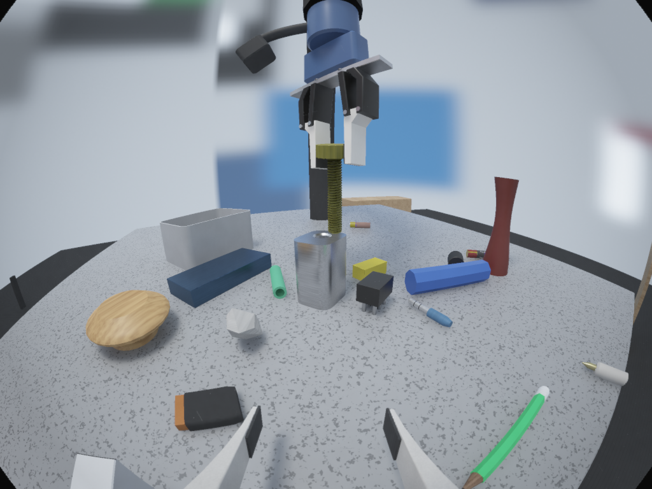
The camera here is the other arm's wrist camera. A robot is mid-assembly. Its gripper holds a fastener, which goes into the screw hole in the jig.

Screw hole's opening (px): (322, 235)
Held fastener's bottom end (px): (334, 231)
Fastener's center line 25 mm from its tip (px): (334, 210)
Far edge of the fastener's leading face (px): (334, 228)
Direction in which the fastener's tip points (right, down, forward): [0.02, 0.89, 0.45]
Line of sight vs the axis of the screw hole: 75 deg
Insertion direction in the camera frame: [0.02, 0.95, 0.30]
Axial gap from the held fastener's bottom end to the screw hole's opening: 1.3 mm
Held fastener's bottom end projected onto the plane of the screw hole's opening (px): (334, 232)
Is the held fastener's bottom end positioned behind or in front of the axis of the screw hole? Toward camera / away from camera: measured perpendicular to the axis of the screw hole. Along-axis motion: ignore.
Behind
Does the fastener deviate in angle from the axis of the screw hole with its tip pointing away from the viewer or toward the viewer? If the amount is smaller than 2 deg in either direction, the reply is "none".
Away
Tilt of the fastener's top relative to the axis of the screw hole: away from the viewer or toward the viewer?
Toward
